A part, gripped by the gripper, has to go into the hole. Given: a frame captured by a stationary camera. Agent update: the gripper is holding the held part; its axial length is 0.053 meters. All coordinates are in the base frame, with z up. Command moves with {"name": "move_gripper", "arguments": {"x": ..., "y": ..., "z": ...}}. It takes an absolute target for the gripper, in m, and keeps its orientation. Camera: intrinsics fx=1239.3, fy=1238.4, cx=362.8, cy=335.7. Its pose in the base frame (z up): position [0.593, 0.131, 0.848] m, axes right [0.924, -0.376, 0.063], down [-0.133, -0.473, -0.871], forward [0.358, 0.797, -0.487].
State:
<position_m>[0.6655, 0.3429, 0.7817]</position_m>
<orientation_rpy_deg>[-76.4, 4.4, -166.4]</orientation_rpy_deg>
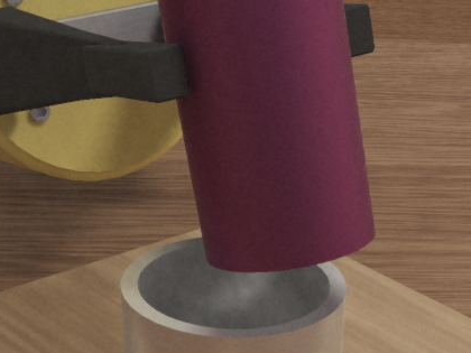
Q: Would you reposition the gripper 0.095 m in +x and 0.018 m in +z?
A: {"name": "move_gripper", "arguments": {"x": 0.7605, "y": 0.3429, "z": 0.7997}}
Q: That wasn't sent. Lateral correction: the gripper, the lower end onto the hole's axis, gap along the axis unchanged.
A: {"name": "move_gripper", "arguments": {"x": 0.6548, "y": 0.3450, "z": 0.7817}}
